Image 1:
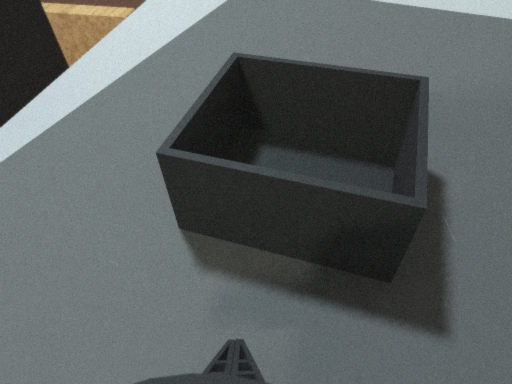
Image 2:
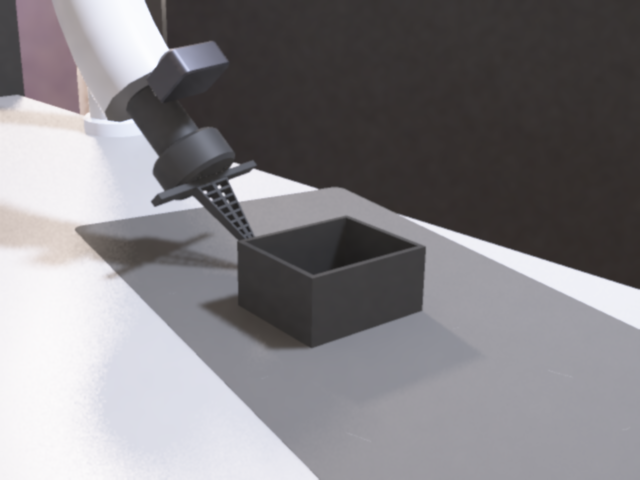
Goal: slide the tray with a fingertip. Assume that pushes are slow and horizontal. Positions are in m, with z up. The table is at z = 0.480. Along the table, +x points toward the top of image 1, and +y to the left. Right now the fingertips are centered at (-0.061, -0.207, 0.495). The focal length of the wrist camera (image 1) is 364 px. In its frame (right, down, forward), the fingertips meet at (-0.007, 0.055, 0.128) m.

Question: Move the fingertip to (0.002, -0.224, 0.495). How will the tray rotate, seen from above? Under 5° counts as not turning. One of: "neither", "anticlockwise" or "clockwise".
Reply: neither
